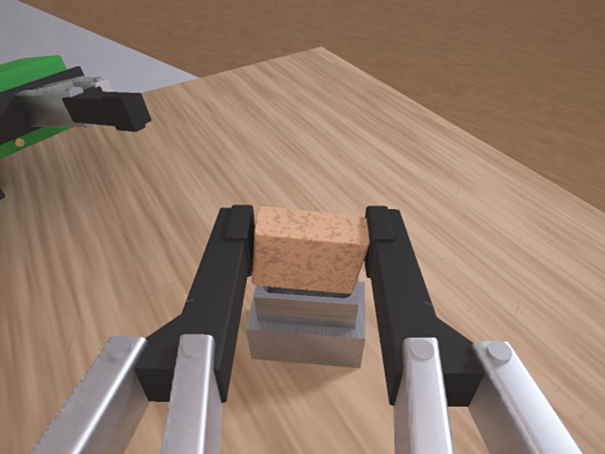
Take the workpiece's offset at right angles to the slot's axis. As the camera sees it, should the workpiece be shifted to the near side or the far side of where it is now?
the far side

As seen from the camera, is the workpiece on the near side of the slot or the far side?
near

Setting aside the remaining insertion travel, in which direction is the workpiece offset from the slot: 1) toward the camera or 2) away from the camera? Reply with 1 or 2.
1

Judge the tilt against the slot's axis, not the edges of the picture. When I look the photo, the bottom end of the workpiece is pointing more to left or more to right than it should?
left

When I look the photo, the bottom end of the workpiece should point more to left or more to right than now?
right

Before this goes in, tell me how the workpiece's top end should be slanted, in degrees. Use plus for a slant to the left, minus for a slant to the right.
+8°

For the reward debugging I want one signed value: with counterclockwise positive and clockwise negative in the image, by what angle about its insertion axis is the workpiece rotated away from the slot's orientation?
5°

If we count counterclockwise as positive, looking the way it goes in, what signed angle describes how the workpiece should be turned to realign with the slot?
-5°

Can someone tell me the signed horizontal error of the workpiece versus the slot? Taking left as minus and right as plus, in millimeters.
-1.7 mm

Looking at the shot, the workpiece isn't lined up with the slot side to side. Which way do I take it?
Right

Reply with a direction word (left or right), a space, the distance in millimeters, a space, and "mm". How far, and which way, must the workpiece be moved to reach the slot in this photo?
right 1.7 mm
